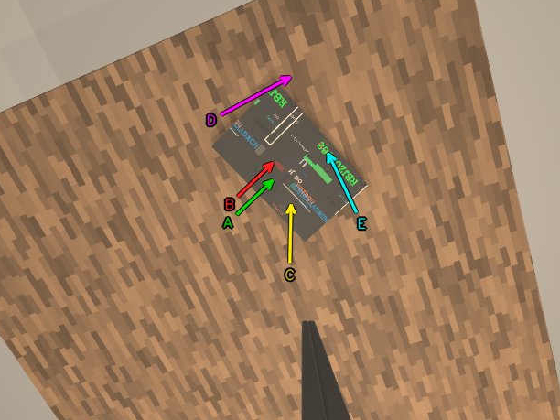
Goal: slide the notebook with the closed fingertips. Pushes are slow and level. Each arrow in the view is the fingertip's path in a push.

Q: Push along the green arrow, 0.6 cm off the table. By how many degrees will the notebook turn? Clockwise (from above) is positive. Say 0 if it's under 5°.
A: 0
